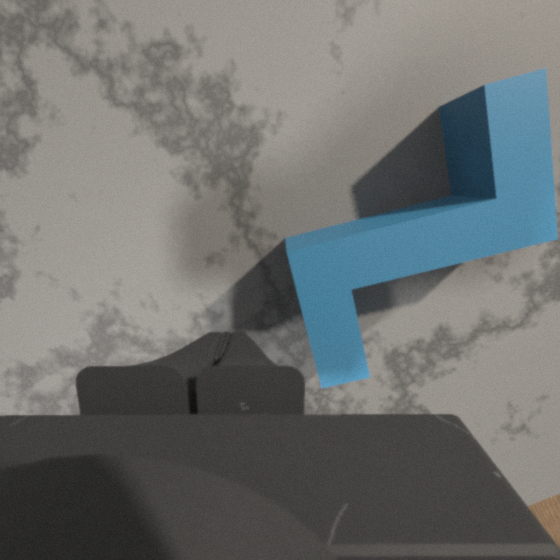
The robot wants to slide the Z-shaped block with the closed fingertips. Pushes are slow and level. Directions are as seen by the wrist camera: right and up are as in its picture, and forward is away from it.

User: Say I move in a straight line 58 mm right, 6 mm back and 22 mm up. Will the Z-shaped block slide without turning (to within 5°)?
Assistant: No.

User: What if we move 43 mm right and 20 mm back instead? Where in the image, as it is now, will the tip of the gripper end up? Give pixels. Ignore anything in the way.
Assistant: (346, 357)

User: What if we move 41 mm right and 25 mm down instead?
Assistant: (331, 411)

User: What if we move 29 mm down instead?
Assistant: (227, 420)

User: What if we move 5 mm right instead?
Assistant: (240, 348)

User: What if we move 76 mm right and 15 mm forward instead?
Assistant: (408, 340)

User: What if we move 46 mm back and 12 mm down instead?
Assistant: (203, 423)
